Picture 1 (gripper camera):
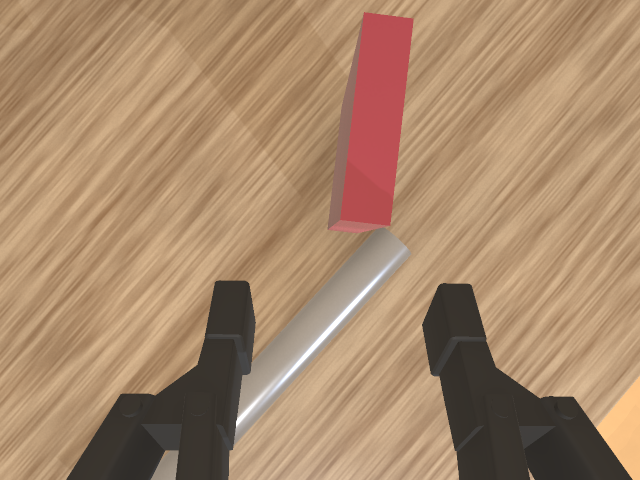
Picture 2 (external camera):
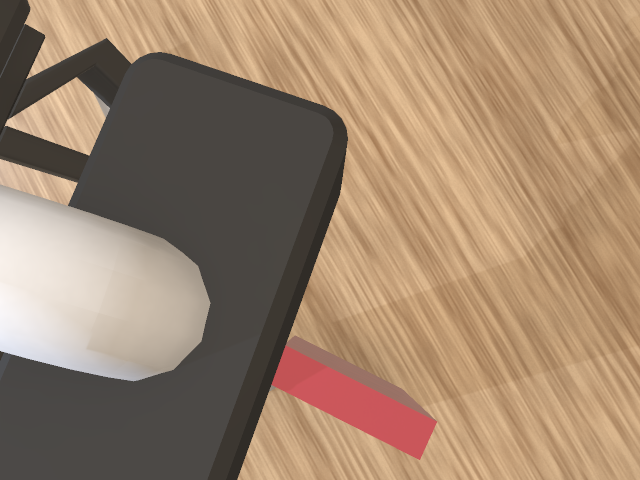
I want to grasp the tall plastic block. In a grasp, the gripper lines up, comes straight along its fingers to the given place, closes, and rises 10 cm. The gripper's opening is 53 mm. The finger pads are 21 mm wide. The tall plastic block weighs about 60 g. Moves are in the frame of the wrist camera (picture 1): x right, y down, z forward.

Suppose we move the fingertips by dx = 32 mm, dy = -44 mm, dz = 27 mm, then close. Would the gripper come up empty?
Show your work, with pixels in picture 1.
Open fingertips: (353, 170) and (498, 173)
Their height above the table: 46 mm
Way in: a finger hits the tall plastic block at (358, 221).
Answer: Yes

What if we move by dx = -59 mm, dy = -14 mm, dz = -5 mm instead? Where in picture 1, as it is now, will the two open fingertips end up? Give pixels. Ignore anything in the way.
(43, 257) and (229, 259)

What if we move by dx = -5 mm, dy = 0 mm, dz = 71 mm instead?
(266, 281) and (380, 283)

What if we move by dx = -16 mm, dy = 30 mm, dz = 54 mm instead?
(235, 354) and (360, 355)

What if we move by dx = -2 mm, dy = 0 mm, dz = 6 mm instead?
(250, 300) and (418, 302)

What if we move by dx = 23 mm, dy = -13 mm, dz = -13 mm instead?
(332, 260) and (526, 263)

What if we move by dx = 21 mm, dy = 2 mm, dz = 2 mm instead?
(323, 308) and (496, 310)
